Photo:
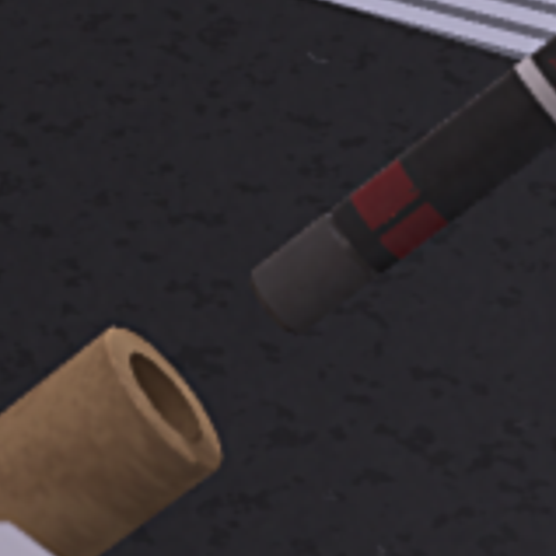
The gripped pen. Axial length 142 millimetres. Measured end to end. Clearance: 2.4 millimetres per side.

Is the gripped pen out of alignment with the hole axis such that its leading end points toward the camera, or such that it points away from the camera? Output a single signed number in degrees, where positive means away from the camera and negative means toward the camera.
0
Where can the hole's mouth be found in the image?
(166, 396)
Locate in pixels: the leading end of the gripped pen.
(271, 306)
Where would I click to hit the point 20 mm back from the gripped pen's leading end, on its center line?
(393, 213)
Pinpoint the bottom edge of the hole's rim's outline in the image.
(200, 441)
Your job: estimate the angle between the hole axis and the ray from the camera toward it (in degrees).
74
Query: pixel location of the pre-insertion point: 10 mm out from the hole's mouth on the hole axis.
(222, 353)
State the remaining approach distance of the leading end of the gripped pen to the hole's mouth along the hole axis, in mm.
19 mm
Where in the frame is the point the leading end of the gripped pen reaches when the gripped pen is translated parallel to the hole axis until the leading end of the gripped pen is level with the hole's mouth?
(161, 390)
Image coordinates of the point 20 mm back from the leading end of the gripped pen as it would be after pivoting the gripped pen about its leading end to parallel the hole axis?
(393, 213)
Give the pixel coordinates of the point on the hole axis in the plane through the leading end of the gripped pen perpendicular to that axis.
(276, 313)
